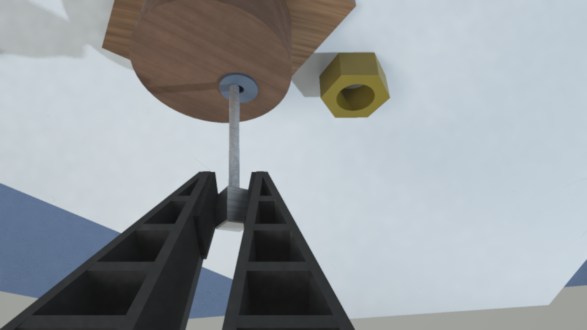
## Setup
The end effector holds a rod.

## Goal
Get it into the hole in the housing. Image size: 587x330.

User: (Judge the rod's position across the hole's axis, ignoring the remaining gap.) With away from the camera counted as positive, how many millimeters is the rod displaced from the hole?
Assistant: -0.9 mm
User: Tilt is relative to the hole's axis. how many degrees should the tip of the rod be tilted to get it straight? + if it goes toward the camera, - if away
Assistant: -3°
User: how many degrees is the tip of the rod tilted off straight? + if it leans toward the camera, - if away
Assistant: +3°
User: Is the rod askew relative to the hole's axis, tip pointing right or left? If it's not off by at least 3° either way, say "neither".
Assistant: Left
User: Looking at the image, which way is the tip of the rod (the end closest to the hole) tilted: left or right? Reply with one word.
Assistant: left
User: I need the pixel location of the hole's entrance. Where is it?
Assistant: (238, 89)
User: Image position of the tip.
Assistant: (234, 87)
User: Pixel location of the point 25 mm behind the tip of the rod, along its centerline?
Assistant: (234, 136)
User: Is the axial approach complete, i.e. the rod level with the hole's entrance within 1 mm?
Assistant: Yes
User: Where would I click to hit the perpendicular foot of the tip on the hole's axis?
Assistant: (238, 90)
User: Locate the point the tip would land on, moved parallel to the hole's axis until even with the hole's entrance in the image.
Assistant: (234, 87)
